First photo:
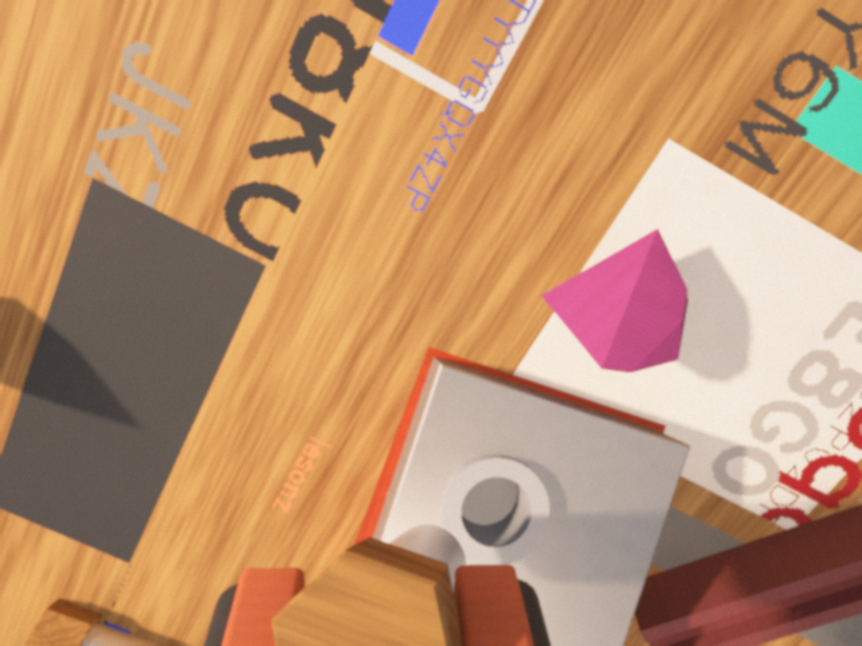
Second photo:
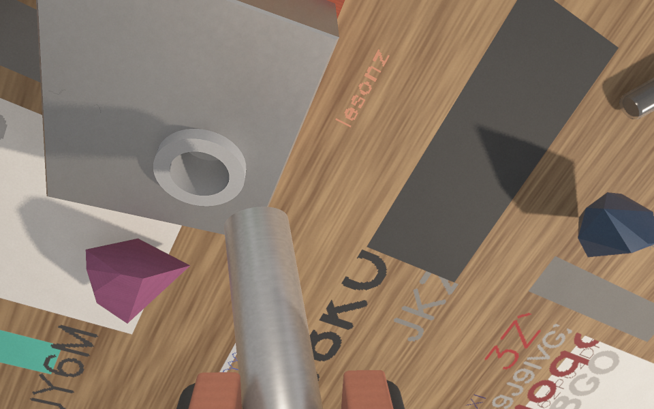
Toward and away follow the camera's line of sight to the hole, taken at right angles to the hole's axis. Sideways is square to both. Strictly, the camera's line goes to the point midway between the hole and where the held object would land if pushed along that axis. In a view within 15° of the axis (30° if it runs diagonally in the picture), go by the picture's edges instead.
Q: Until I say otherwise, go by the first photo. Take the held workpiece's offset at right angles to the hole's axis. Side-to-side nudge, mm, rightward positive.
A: 20 mm

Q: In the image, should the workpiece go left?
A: No

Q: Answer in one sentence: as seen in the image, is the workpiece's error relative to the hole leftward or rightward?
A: Its error is leftward.

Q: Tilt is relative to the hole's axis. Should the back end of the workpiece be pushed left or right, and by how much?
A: Right, 5°

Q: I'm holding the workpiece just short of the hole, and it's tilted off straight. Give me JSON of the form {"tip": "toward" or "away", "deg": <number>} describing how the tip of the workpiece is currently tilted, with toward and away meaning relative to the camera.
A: {"tip": "away", "deg": 16}

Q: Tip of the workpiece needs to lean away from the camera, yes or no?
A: No

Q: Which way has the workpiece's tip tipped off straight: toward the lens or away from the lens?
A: Away from the lens, by 16°.
